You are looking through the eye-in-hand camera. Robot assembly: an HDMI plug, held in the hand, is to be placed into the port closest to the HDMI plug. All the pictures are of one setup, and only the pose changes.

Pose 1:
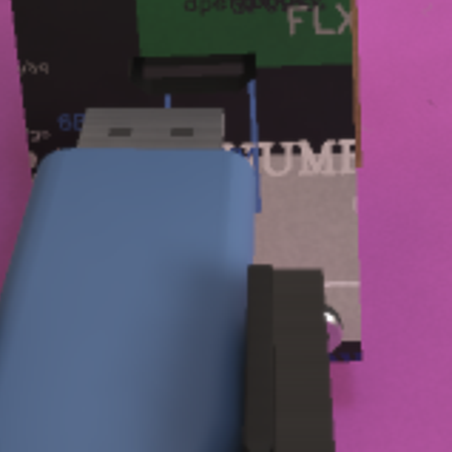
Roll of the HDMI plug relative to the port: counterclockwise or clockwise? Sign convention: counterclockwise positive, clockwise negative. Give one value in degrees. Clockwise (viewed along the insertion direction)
-2.1

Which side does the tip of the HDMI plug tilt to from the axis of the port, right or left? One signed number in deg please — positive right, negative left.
0.0
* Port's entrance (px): [192, 74]

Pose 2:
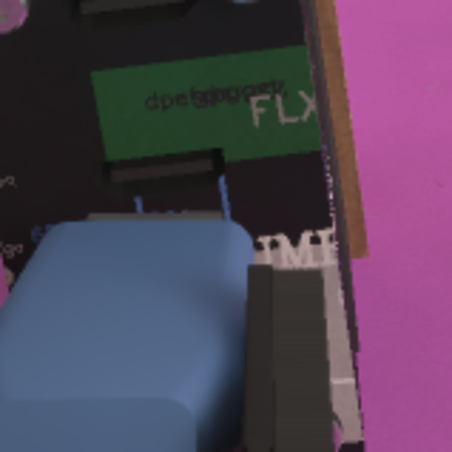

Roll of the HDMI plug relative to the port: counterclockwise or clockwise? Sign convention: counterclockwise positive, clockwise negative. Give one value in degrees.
-6.8

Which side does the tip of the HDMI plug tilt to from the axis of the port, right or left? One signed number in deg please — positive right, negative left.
2.9
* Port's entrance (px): [161, 174]

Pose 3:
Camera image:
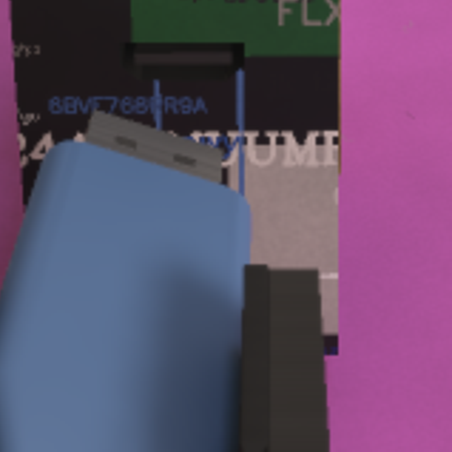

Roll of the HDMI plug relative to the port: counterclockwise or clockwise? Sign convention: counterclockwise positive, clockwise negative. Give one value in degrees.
-19.8

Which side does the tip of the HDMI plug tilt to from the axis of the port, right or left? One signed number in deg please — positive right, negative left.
0.0
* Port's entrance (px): [182, 61]

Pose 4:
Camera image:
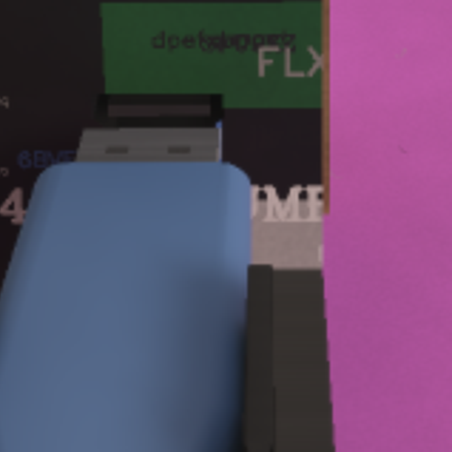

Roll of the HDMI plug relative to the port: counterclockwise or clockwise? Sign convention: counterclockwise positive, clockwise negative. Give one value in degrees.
0.0

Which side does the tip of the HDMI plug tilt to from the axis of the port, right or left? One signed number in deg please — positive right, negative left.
0.0
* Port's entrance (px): [158, 114]

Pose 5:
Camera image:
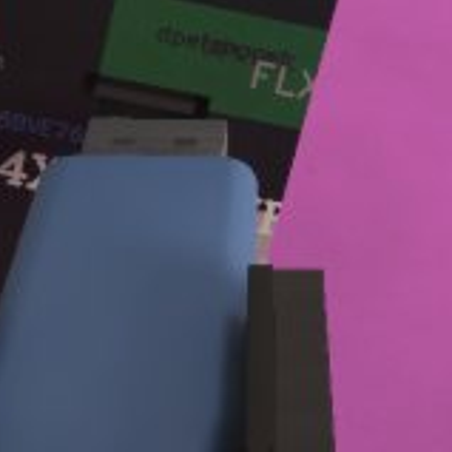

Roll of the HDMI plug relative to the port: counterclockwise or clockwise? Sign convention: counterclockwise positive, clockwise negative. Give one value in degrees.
14.0

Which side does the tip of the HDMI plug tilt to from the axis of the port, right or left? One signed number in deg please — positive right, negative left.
2.3
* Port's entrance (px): [144, 103]

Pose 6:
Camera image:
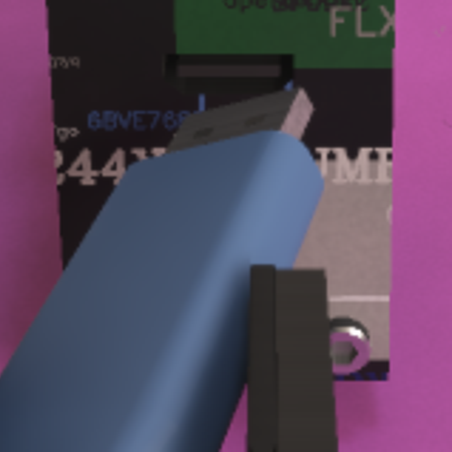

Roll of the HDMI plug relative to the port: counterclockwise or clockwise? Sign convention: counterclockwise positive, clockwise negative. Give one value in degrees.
26.9

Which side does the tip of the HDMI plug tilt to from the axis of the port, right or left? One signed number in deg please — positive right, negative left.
17.7
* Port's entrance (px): [228, 74]

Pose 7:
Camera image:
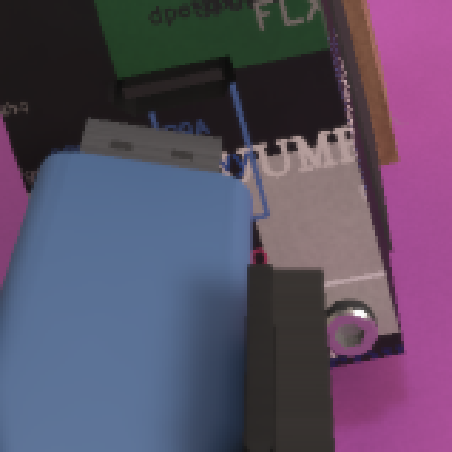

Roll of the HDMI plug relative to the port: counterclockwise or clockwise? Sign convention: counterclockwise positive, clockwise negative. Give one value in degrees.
-22.8

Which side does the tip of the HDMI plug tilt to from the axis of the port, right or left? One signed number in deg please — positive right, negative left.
0.0
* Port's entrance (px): [172, 87]

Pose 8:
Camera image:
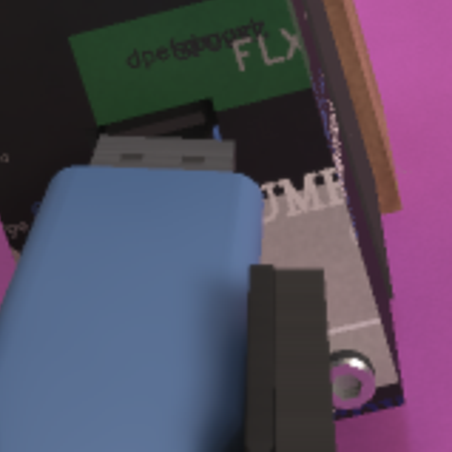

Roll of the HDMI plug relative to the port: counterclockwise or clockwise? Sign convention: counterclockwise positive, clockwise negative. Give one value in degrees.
-16.4

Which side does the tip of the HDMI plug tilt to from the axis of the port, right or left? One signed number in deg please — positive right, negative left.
2.2
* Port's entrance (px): [153, 133]
